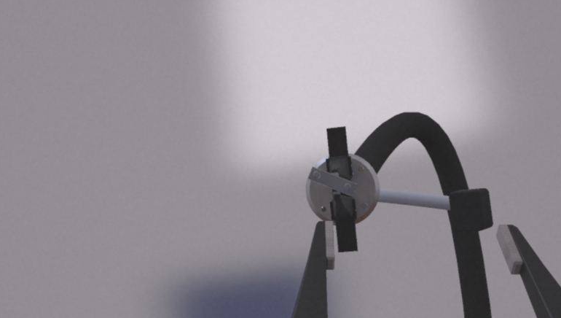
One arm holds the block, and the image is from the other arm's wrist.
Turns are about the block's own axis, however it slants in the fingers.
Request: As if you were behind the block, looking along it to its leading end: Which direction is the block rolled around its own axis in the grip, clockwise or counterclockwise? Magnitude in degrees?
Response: 26.8° counterclockwise
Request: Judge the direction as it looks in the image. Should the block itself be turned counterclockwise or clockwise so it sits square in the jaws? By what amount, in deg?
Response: 26.8° counterclockwise
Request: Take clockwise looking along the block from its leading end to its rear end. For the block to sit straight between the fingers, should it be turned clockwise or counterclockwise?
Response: counterclockwise
